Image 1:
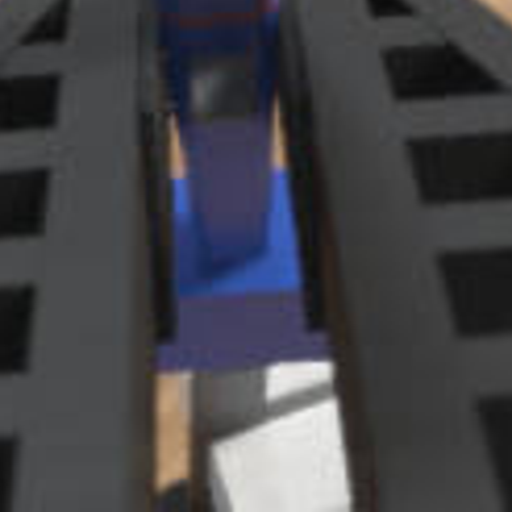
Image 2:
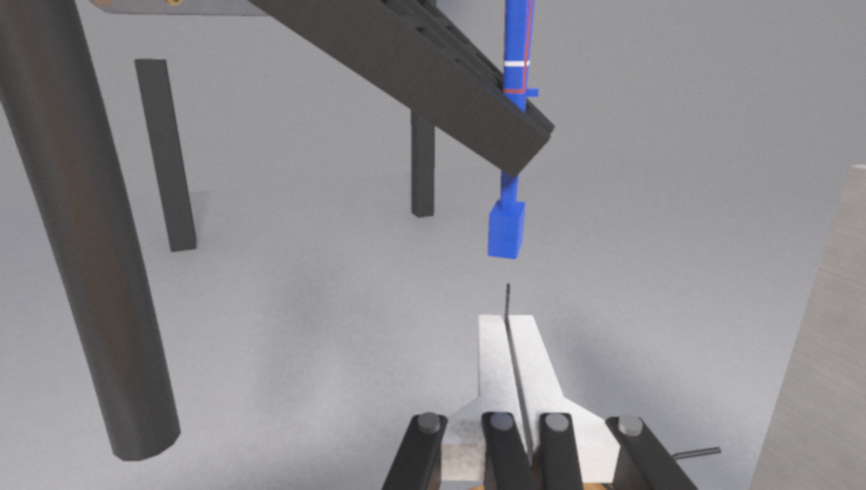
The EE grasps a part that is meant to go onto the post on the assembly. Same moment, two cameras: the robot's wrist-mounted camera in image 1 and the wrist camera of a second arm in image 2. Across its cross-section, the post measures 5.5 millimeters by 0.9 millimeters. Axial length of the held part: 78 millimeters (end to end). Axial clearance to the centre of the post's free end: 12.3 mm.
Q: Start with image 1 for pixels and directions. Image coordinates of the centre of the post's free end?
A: (229, 368)
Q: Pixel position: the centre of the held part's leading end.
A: (239, 310)
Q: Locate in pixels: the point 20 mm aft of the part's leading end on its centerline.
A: (228, 164)
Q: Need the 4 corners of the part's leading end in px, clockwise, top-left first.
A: (142, 260), (327, 246), (340, 362), (147, 377)
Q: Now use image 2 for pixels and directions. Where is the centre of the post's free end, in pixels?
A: (508, 288)
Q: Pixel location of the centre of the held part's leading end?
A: (505, 248)
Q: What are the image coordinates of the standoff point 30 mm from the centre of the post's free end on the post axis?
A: (515, 186)
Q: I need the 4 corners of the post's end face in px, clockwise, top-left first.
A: (506, 283), (510, 283), (509, 294), (506, 293)
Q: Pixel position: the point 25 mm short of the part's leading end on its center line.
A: (511, 155)
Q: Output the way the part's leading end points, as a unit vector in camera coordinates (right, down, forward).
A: [0.01, 0.91, 0.41]
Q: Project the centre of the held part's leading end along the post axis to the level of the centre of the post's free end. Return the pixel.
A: (503, 288)
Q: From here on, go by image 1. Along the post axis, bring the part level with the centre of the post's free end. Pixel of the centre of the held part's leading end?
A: (234, 388)
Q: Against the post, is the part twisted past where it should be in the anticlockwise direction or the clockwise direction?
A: clockwise
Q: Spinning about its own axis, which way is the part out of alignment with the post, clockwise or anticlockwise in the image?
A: It's out clockwise.
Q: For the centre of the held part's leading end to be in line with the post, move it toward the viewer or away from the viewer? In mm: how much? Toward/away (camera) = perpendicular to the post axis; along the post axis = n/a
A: 1.3 mm away
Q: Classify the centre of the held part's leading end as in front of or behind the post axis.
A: In front
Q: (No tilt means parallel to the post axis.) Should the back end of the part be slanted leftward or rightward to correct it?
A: It should be slanted rightward.
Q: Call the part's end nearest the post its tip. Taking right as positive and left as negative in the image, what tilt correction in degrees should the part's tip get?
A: -3°
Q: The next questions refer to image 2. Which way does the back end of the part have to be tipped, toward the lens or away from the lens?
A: Toward the lens
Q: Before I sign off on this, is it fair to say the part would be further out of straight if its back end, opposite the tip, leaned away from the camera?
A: Yes
